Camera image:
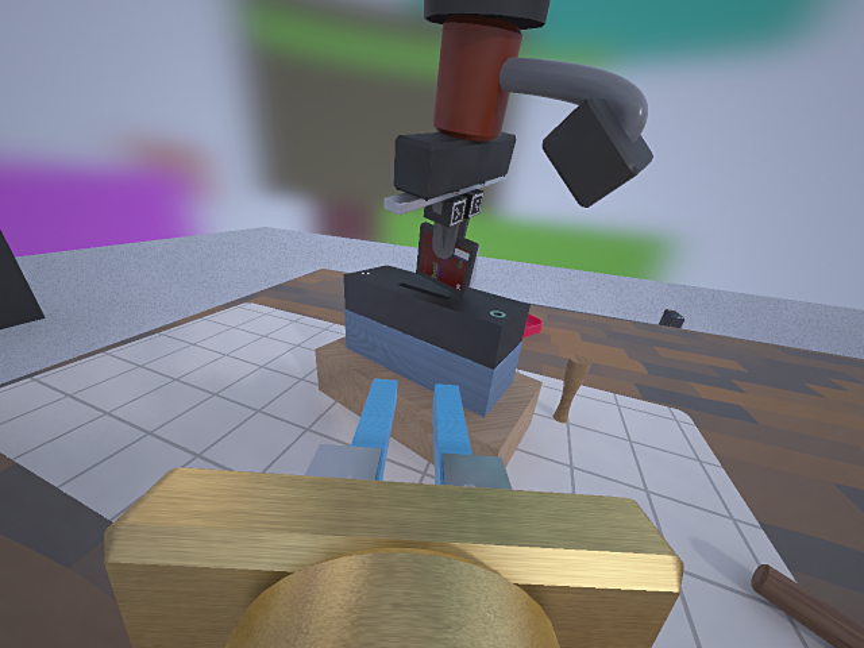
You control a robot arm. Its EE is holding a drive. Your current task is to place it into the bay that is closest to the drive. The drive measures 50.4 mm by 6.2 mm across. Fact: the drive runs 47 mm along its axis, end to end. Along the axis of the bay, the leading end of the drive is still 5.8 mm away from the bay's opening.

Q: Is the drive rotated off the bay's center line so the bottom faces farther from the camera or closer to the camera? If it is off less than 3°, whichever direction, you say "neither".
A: Farther
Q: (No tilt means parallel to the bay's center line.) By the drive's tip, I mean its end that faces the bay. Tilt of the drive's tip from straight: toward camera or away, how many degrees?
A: Away, 15°
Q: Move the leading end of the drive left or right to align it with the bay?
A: Left
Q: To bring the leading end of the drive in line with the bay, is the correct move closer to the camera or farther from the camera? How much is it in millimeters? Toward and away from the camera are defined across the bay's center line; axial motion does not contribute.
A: Can't tell exactly from this view: somewhere between 9.0 mm closer and 7.0 mm farther. A closer look or another angle would help.
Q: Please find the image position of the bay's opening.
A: [422, 291]
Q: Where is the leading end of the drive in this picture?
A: [440, 284]
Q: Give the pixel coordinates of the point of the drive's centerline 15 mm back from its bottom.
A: [443, 269]
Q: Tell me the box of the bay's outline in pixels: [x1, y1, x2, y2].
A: [396, 282, 451, 300]
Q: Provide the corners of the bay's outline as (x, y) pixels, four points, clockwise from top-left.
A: [396, 284], [402, 282], [451, 297], [446, 300]
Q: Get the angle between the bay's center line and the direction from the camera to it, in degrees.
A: 71
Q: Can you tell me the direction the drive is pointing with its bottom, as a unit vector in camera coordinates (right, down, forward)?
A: [-0.12, 0.76, 0.64]
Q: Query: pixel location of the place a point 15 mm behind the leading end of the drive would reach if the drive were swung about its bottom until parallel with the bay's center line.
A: [442, 267]
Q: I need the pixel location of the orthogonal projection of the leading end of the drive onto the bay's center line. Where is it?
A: [423, 284]
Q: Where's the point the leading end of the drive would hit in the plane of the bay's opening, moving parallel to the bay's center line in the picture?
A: [439, 290]
